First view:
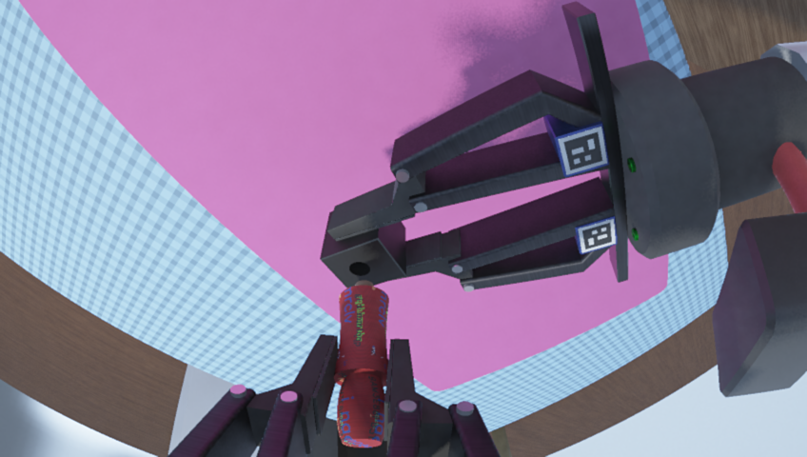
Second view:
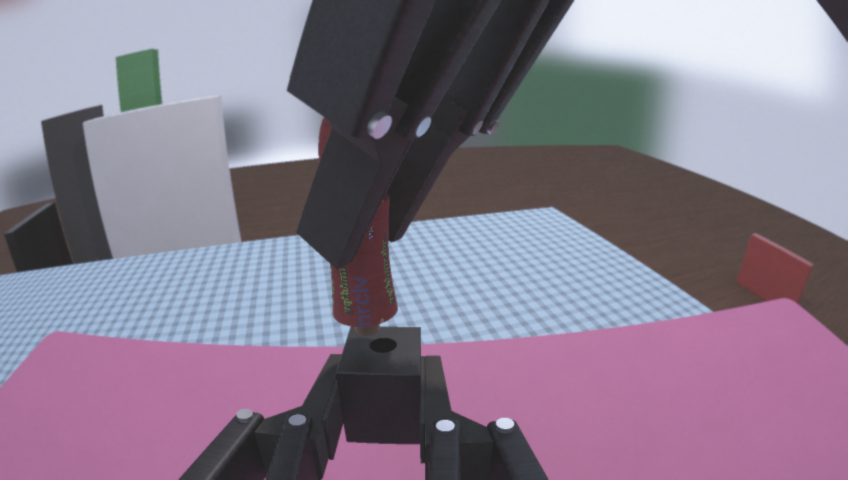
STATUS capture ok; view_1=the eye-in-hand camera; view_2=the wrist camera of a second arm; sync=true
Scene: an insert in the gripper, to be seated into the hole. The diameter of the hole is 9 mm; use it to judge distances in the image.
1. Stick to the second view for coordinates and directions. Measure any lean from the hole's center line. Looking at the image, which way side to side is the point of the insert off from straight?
Right
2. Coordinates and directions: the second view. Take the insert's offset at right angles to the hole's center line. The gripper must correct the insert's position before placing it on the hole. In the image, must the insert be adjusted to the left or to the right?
To the right
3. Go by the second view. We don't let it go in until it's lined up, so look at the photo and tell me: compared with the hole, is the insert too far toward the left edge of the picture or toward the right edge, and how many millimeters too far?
Toward the left edge, 4.6 mm
